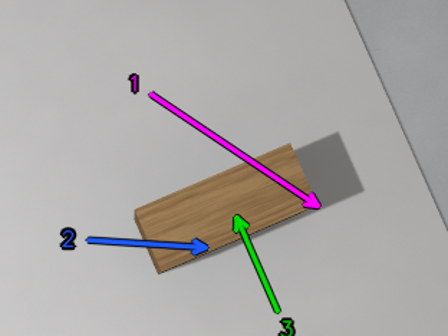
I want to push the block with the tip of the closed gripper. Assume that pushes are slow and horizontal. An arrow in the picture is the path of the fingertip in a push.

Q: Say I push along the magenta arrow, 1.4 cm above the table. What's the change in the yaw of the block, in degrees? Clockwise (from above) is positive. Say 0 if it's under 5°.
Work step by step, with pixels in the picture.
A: The push goes from [151, 94] to [317, 205].
In the picture, it goes mostly right.
The center of mass is at [220, 212].
The push's line passes above the center of mass.
Pushing right, above the center of mass, turns it clockwise.
Answer: 38
